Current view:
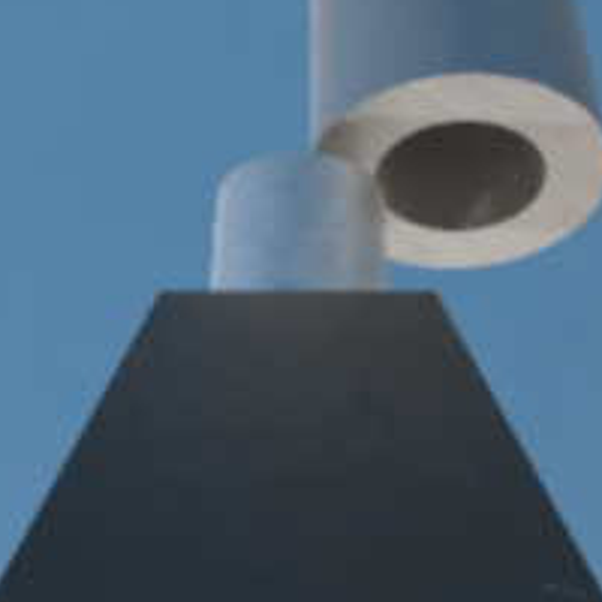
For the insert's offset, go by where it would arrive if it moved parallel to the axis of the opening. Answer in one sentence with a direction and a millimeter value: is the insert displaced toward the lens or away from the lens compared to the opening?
It is displaced 1.1 mm toward the lens.

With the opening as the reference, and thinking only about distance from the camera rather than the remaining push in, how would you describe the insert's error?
Closer to the camera than the target

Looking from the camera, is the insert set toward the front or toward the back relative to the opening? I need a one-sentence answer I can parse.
It is set toward the front.

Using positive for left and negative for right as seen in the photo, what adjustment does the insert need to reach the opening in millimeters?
-8.3 mm

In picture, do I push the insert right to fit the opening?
Yes

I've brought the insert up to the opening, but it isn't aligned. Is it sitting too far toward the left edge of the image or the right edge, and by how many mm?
The left edge, 8.3 mm

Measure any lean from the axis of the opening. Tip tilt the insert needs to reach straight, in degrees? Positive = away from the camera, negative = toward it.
+4°

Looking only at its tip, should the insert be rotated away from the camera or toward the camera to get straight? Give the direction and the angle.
Away from the camera, 4°

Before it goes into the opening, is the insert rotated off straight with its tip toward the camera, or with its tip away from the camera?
It's rotated with its tip toward the camera.
